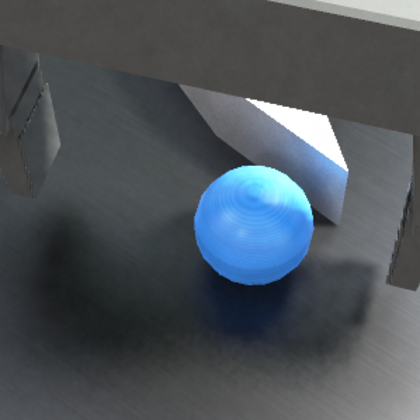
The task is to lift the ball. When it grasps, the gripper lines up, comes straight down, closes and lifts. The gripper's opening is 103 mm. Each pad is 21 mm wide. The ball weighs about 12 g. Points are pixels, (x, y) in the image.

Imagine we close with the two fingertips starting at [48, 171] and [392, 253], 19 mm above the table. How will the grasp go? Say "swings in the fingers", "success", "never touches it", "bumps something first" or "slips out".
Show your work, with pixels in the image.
Way in: clear.
The fingers overlap it by 15 mm from their tips.
Width at the pads: 33 mm
Once gripped, the pads press on it about 10° from head-on.
Weight: about 12 g
Center of mass: [253, 225], 0 mm horizontally from the middle of where it's gripped
The pads can hold that.
Answer: success
